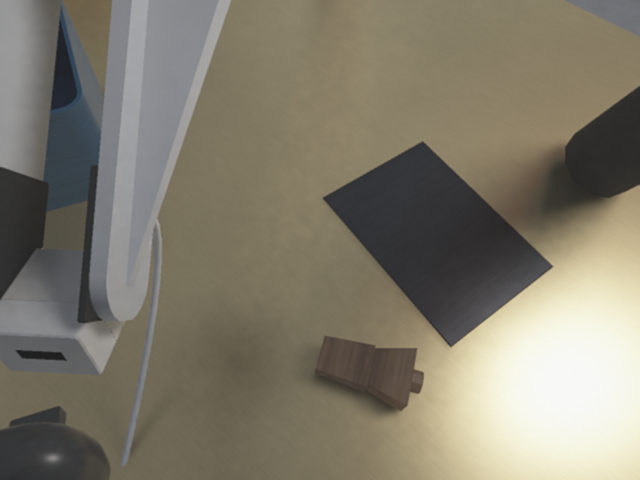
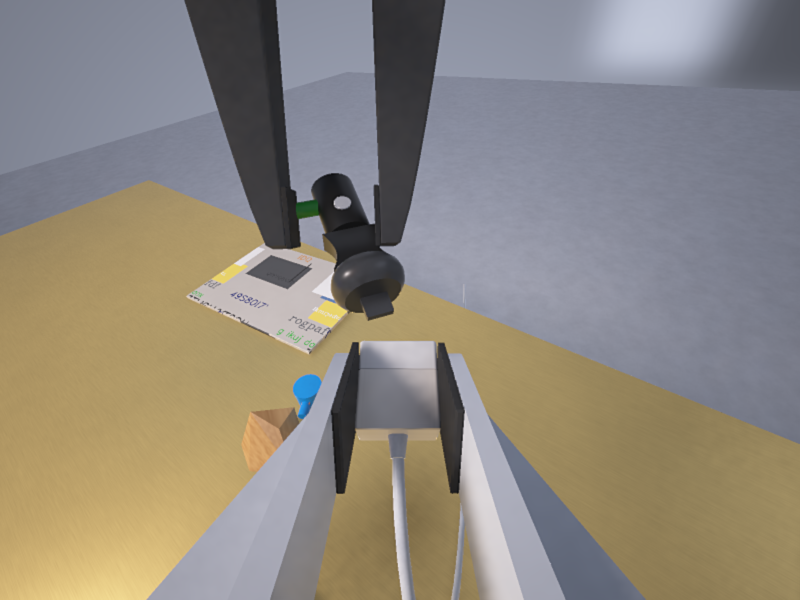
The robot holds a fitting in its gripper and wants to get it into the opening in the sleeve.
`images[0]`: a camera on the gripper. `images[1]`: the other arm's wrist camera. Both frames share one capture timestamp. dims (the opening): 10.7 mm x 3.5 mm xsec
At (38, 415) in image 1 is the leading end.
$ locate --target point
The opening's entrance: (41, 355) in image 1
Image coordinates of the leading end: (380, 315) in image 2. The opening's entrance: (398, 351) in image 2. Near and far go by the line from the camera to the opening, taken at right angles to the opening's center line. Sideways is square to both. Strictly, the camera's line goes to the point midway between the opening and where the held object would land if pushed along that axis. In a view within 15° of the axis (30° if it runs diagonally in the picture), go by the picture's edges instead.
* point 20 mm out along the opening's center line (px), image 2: (398, 298)
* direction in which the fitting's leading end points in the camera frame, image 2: [0.35, 0.82, -0.45]
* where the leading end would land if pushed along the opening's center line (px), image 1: (68, 358)
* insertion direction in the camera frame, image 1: [0.07, -0.69, 0.72]
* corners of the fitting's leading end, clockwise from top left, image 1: (11, 420), (59, 405), (65, 411), (18, 426)
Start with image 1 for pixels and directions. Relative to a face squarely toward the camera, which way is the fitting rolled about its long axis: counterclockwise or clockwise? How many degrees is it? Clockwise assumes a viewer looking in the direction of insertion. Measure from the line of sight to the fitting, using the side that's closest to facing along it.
30.7° counterclockwise
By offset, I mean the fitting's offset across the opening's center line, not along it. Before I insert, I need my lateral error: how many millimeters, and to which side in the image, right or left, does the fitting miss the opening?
5.3 mm, right
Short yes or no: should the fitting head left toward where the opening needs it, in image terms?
Yes
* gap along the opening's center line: 13.4 mm
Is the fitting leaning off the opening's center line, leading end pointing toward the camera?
no
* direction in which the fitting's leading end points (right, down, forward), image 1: [-0.28, -0.63, 0.72]
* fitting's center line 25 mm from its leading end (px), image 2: (359, 259)
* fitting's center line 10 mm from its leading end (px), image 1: (31, 463)
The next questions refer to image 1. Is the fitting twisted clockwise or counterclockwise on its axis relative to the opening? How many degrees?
5.0° counterclockwise
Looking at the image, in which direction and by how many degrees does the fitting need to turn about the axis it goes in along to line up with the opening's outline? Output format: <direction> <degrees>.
clockwise 5.0
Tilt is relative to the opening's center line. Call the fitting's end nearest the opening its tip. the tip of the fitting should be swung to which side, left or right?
right
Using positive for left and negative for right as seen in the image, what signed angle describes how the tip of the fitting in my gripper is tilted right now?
14.9°
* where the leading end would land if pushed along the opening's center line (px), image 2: (379, 351)
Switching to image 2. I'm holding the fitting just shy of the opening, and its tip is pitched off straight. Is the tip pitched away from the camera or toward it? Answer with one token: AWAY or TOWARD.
AWAY
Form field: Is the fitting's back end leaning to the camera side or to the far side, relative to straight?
The back end leans 2.2° to the camera side.
